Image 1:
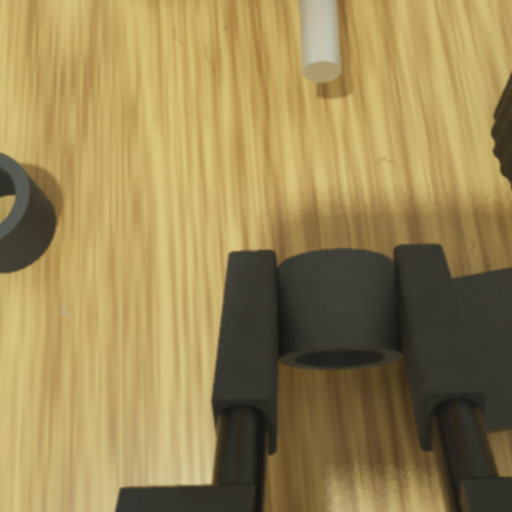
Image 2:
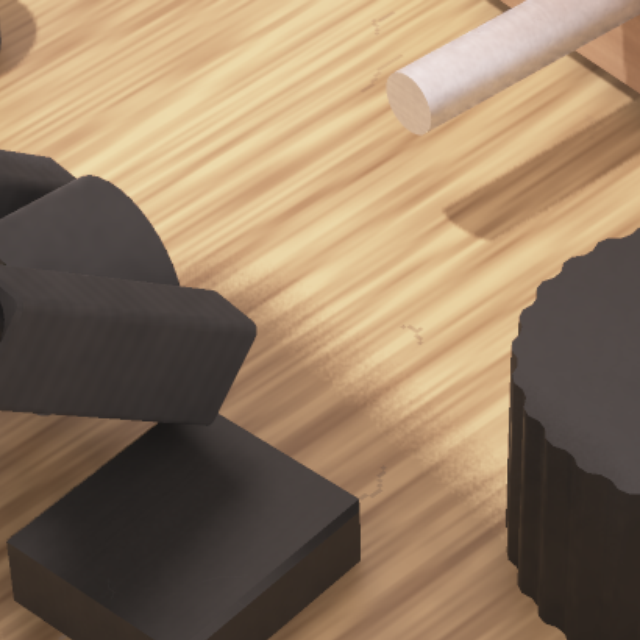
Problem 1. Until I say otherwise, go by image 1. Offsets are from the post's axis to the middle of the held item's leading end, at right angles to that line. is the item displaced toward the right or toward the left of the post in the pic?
toward the right
